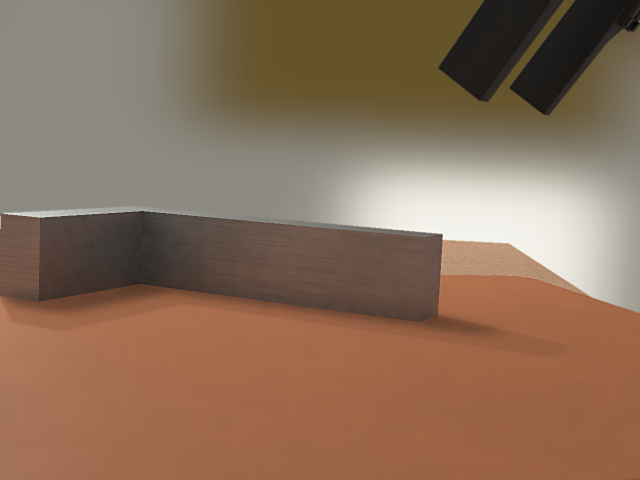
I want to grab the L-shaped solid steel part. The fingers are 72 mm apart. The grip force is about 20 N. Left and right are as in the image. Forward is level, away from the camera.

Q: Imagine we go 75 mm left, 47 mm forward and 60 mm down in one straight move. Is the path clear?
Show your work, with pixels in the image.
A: Path of the gripper's tip: [499, 94] to [292, 233]
Height above the table: 85 mm to 25 mm
Nothing is in the way.
Answer: Yes.
